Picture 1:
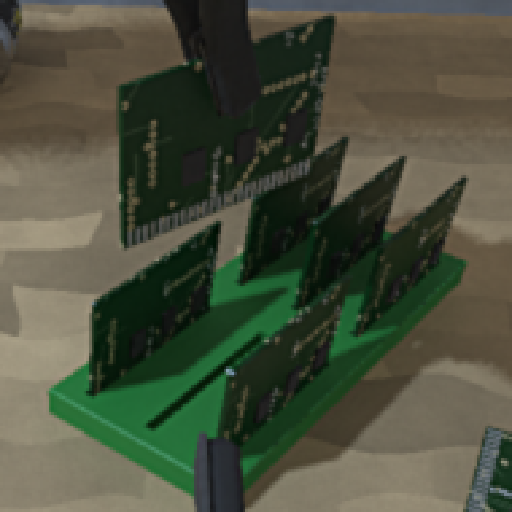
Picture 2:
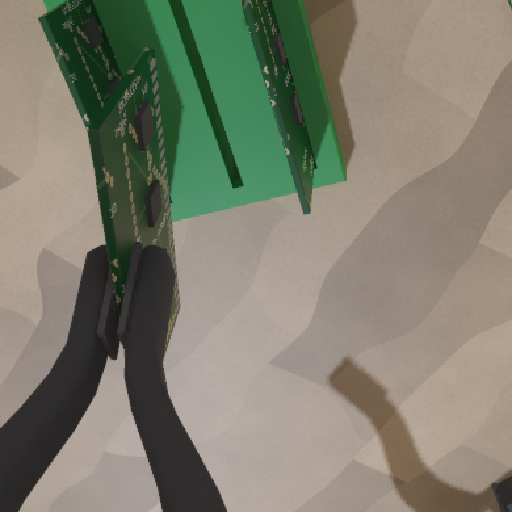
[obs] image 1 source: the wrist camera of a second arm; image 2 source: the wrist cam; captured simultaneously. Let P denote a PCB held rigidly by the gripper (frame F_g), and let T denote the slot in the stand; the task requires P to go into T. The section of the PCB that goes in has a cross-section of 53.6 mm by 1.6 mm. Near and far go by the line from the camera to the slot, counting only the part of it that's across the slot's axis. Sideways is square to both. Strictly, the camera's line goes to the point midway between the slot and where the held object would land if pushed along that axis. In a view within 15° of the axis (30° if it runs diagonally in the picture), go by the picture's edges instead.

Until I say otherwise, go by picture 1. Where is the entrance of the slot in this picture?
[210, 378]
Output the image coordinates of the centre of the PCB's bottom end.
[219, 208]
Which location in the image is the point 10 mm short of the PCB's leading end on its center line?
[223, 166]
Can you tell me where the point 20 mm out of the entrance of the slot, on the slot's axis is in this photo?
[220, 315]
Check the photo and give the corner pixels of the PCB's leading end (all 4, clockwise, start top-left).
[122, 246], [304, 171], [309, 174], [126, 249]
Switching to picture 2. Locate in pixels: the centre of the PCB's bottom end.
[164, 191]
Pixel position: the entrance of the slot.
[203, 84]
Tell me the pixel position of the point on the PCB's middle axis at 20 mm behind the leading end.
[140, 247]
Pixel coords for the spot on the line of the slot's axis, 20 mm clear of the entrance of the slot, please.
[189, 110]
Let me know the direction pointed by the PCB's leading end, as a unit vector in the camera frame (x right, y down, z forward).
[0.06, -0.60, 0.80]
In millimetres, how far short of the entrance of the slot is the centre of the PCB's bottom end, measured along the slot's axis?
51 mm
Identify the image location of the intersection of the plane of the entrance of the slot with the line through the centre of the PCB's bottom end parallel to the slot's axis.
[205, 108]
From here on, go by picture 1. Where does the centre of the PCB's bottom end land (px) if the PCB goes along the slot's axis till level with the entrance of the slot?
[194, 385]
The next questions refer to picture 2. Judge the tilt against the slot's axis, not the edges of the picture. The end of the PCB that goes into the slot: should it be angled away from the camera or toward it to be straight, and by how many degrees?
Away from the camera, 4°
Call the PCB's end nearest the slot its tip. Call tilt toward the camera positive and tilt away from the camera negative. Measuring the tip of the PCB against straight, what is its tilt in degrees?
+4°
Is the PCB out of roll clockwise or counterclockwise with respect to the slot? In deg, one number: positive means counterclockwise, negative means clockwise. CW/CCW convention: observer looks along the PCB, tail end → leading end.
-16
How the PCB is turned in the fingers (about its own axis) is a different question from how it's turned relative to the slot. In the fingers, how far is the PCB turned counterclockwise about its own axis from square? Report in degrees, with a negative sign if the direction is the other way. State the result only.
-1
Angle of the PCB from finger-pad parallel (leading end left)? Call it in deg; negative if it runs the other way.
-1
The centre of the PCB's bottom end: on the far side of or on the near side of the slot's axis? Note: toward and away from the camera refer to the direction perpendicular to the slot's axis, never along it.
Far side
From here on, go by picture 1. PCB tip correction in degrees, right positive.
-4
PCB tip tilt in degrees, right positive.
4
